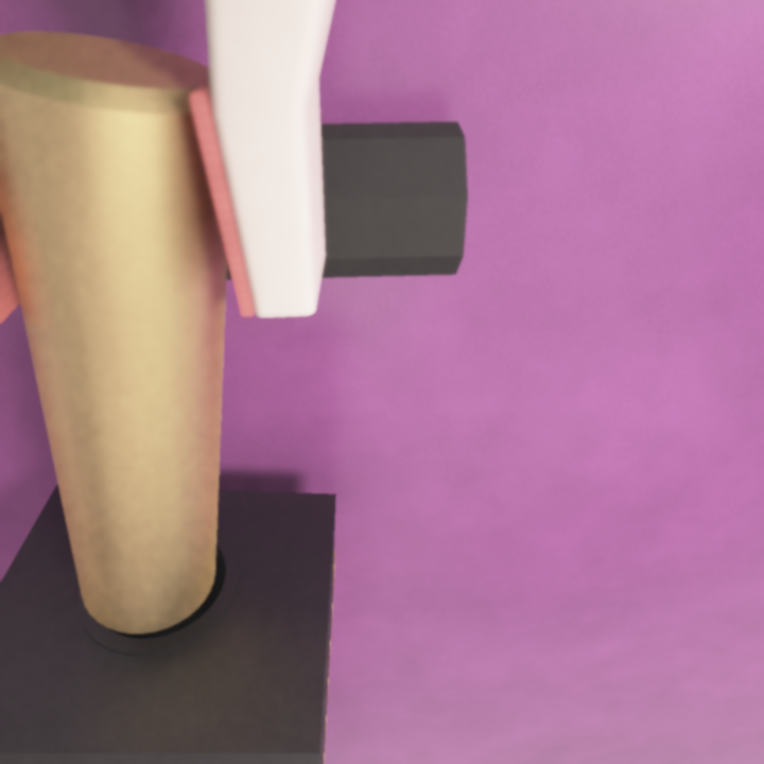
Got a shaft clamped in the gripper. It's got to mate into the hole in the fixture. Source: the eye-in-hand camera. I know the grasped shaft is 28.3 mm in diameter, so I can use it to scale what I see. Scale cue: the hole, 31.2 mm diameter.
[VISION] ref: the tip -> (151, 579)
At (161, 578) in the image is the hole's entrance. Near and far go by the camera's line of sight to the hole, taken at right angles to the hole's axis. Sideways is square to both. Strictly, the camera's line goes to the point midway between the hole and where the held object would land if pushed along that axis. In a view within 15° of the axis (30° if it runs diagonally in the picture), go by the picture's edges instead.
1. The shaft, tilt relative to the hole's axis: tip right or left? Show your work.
Tip at (151, 579)
50 mm back along its center line: (138, 419)
If it were straight, that would be at (100, 417)
The difference has a component of 35.7 px right
At about 6.17 px/mm, that's 35.7 / 6.17 = 5.8 mm
Its rear end leans asin(5.8 / 50) = 7° that way, so its tip points left
Final answer: Left
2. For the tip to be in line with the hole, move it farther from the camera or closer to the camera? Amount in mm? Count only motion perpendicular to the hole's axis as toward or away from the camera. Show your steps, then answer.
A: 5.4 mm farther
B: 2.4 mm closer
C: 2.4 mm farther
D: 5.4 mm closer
Tip at (151, 579), hole at (161, 578)
Gap along the axis ≈ 8.4 mm
Pushed straight in, it lands at (157, 599)
Its miss has a component of 18.3 px closer to the camera
Scale that way ≈ 3.37 px/mm
Offset = 18.3 / 3.37 = 5.4 mm
Final answer: A
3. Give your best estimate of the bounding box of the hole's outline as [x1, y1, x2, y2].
[92, 528, 225, 638]
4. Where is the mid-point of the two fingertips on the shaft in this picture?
(142, 288)
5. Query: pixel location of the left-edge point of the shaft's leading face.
(93, 598)
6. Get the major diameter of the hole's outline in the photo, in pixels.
140
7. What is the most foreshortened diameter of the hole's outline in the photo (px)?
102
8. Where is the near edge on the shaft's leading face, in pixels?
(163, 625)
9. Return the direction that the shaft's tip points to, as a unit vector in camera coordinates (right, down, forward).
[-0.21, 0.77, 0.60]
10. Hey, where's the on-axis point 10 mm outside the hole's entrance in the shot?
(154, 554)
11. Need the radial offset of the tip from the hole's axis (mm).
5.8
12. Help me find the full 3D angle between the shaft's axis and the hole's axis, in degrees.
7
